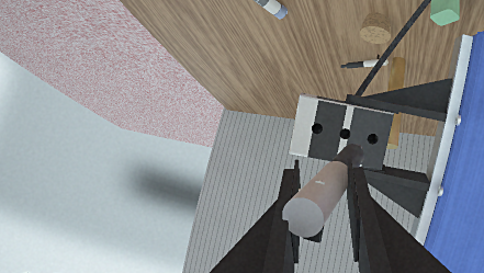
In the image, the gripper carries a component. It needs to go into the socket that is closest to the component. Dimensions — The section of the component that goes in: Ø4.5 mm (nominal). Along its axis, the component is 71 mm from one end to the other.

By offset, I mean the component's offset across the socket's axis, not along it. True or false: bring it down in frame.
False

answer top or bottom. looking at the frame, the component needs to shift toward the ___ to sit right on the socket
top

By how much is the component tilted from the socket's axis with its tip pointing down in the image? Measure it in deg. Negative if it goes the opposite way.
0.8

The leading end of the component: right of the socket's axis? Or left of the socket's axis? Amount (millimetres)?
3.1 mm right

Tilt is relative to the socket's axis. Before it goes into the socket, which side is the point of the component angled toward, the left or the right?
It's angled toward the right.

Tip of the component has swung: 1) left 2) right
2
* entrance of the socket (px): (345, 133)
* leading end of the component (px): (357, 149)
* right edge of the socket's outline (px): (350, 133)
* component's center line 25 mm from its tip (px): (344, 165)
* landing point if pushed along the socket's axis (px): (351, 137)
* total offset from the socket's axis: 3.6 mm
